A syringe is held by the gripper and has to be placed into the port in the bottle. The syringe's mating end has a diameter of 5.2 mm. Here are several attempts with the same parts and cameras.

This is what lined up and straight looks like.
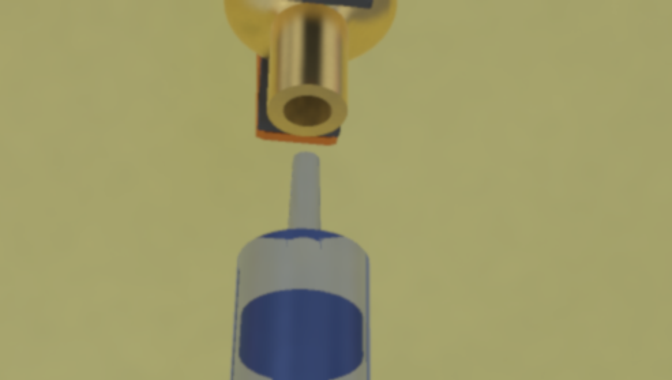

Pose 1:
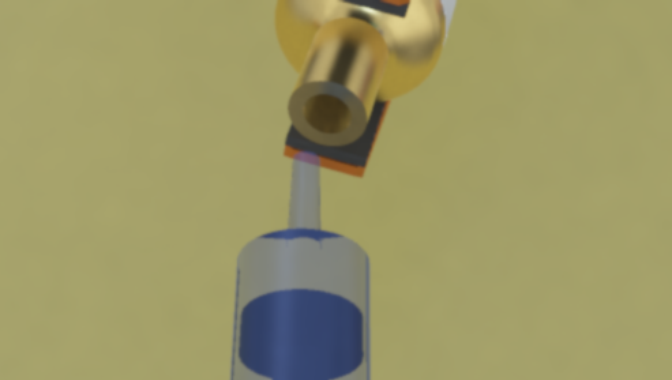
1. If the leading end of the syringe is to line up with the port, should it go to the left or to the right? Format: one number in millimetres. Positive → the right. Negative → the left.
1

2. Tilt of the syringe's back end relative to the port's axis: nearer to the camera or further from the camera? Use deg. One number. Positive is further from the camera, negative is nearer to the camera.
8.4
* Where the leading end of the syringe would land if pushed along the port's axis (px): x=318, y=125

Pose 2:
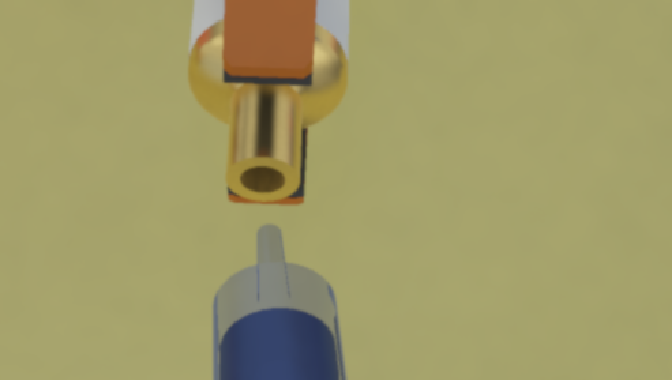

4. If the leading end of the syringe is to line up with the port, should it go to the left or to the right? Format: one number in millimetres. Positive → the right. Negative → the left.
-2

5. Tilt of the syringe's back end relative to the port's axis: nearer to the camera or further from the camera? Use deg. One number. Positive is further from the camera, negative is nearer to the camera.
-18.3
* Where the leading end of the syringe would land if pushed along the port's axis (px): x=271, y=182

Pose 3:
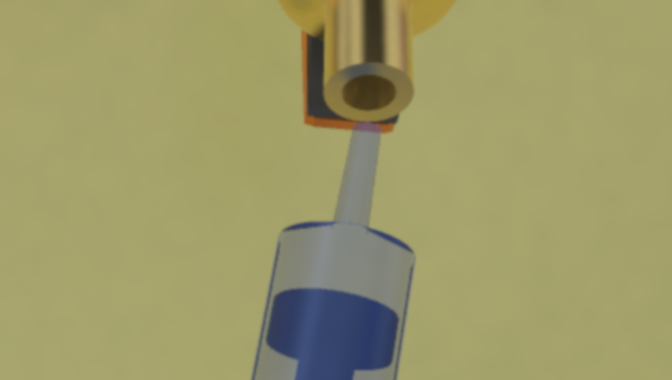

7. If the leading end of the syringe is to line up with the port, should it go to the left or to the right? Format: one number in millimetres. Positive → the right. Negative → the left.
0

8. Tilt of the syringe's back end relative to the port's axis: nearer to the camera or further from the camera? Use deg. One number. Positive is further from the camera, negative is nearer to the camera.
10.6
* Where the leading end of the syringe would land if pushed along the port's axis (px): x=367, y=112

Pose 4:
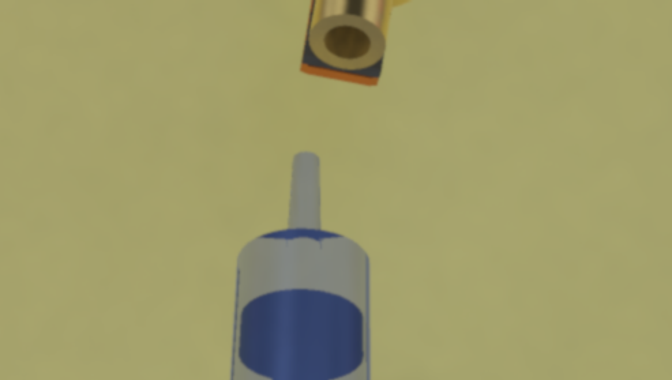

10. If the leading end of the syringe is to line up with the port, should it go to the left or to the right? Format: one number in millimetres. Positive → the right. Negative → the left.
3
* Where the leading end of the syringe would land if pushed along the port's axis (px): x=328, y=39

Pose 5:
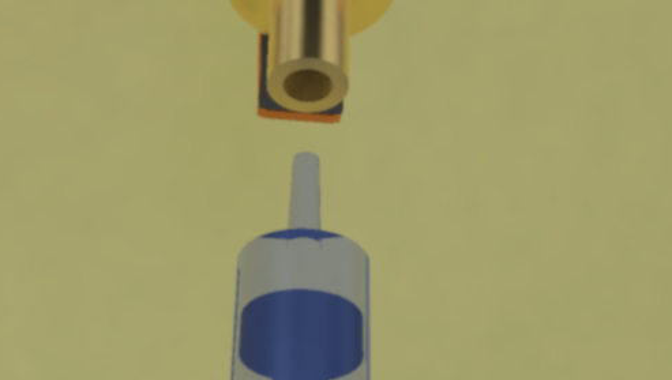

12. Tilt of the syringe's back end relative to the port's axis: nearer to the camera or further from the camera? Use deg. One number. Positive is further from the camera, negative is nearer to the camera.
0.0
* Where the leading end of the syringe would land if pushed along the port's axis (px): x=307, y=104

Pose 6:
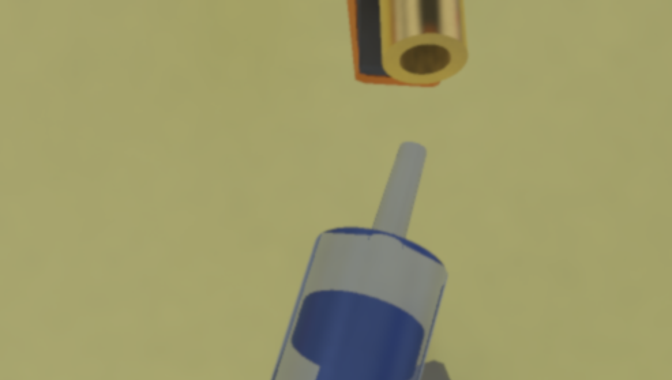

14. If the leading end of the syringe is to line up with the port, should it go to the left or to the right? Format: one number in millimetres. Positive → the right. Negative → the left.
2
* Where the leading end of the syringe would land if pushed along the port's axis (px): x=408, y=67

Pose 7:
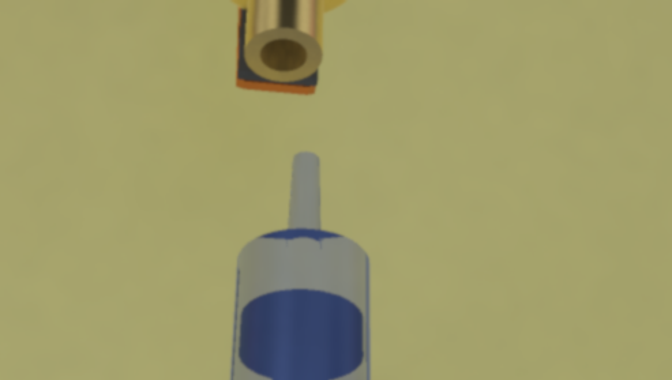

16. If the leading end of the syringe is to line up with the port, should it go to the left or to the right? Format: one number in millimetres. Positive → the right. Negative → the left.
-4

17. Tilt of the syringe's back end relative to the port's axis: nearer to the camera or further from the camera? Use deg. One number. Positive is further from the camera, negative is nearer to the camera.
0.0
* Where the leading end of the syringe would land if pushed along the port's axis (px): x=308, y=56
